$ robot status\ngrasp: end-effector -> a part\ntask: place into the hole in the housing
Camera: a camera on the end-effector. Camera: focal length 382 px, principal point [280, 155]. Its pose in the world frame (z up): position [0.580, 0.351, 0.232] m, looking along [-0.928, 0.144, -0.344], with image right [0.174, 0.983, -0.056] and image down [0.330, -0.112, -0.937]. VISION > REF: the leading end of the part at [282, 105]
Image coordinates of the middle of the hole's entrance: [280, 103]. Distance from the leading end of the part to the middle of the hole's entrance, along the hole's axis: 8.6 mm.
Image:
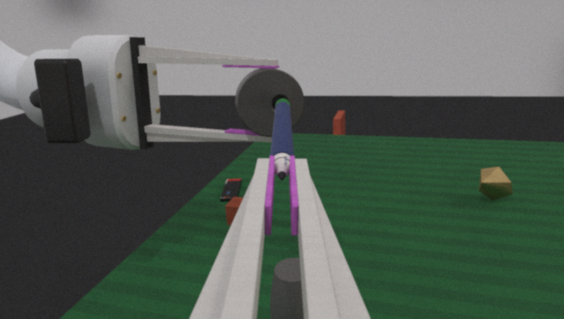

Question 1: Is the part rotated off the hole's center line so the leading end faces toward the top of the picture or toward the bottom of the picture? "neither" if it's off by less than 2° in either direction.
up

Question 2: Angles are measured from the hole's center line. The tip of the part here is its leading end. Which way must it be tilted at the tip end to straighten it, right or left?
left

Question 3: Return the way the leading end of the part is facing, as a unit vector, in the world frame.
[-0.98, 0.18, -0.04]

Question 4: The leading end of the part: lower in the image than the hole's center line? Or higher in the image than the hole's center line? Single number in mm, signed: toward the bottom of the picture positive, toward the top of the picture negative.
-0.2

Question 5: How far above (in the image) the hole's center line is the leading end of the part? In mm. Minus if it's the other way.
0.2

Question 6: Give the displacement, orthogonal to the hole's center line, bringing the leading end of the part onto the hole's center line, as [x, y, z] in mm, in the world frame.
[0.0, -0.2, -0.2]

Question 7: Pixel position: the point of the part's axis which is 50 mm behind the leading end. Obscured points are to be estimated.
[282, 121]

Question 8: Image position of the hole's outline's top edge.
[280, 95]

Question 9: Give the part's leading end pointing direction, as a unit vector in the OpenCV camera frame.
[0.01, -0.31, 0.95]

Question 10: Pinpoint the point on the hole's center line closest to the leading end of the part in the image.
[282, 105]

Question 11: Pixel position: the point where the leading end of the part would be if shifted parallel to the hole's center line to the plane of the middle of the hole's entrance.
[280, 103]
